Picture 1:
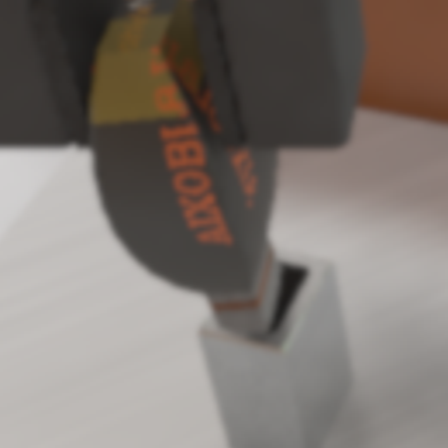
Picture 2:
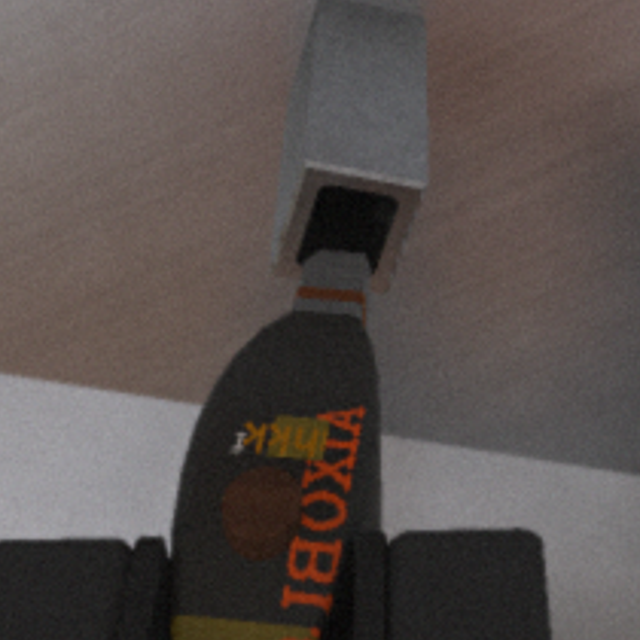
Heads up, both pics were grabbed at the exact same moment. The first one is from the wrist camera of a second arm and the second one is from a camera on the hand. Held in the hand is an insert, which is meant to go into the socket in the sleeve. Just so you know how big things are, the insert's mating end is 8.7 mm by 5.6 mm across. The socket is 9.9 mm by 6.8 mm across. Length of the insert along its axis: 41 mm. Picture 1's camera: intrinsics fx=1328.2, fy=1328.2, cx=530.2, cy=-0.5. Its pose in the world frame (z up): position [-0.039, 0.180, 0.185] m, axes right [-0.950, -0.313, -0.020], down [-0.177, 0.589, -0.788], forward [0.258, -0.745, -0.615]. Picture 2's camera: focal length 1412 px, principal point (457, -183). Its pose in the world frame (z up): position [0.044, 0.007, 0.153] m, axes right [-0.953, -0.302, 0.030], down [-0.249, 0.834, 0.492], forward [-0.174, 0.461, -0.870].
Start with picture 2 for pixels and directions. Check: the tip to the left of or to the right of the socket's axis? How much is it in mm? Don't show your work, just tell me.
0 mm
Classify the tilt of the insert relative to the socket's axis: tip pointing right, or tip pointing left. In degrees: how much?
7 degrees right
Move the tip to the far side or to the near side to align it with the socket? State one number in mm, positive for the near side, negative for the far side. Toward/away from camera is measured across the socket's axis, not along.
4
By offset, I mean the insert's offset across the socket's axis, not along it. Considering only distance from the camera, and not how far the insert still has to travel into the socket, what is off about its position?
It is too far from the camera
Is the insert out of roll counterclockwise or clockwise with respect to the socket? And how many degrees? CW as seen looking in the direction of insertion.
15 degrees counterclockwise
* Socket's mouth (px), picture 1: (266, 294)
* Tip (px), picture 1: (255, 310)
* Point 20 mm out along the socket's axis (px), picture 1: (240, 170)
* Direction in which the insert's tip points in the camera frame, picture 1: [0.14, 0.80, 0.58]
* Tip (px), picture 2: (342, 278)
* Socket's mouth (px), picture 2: (346, 232)
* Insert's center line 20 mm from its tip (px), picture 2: (298, 482)
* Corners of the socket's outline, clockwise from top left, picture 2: (321, 184), (399, 199), (370, 279), (295, 265)
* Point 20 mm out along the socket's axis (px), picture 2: (336, 436)
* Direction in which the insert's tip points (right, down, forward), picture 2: [0.09, -0.46, 0.88]
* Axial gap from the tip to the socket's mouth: 2 mm
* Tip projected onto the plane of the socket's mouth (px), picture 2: (343, 263)
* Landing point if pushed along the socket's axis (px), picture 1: (257, 320)
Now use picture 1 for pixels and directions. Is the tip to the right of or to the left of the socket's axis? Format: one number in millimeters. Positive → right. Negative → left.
-2
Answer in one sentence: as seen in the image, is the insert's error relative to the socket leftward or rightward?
Its error is leftward.
